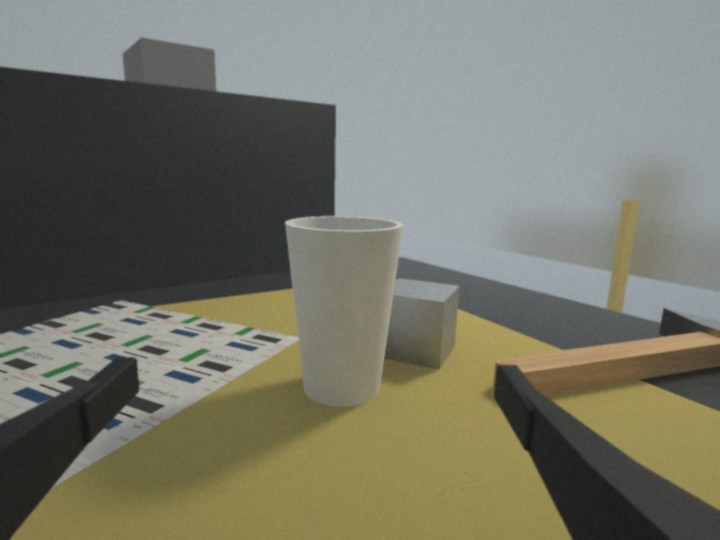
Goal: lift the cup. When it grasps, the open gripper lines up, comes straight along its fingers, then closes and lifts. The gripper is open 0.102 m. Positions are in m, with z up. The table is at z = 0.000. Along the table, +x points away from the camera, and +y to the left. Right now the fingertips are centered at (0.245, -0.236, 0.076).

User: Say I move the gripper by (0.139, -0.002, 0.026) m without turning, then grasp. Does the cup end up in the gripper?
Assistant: Yes.

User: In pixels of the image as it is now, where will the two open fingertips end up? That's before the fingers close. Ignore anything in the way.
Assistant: (252, 223) and (432, 227)

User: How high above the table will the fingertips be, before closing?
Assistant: 0.102 m

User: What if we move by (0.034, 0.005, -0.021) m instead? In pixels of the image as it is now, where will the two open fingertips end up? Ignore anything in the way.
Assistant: (173, 386) and (450, 392)

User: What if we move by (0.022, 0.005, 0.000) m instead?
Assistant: (154, 344) and (460, 351)

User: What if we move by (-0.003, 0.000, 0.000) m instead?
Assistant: (134, 378) and (497, 385)

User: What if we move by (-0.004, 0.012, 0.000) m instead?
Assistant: (88, 380) and (456, 387)
